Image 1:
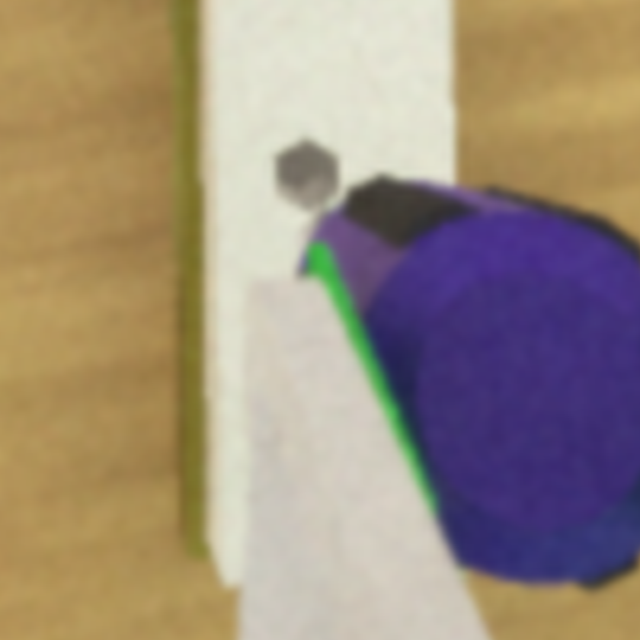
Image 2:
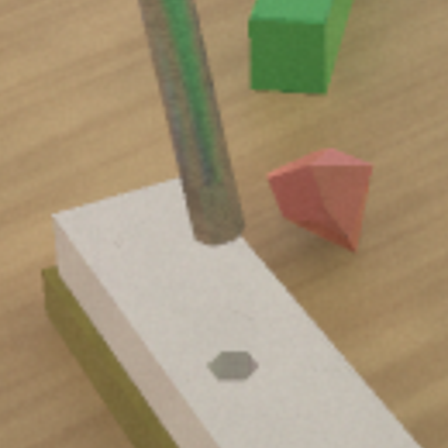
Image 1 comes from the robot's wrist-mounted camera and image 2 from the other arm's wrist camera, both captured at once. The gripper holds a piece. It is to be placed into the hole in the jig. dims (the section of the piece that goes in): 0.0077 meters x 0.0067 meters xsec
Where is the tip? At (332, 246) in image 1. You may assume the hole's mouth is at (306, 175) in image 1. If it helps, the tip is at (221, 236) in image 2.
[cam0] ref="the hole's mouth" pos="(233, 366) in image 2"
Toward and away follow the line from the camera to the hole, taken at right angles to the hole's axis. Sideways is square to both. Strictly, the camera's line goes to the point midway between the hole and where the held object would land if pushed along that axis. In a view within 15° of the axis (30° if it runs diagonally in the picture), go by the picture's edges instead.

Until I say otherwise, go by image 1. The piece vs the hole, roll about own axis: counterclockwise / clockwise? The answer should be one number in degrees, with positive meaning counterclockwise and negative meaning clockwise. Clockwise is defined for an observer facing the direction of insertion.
+17
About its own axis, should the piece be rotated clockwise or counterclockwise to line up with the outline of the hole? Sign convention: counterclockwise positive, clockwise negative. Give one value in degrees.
-17
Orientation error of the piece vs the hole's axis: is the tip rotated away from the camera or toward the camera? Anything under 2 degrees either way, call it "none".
Away
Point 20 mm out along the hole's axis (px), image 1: (337, 227)
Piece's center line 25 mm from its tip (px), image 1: (352, 261)
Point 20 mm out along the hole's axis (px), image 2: (228, 260)
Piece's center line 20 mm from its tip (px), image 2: (192, 112)
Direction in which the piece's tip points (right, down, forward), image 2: [0.21, 0.89, 0.41]
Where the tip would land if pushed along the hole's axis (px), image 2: (226, 370)
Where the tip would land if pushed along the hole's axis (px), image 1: (294, 179)
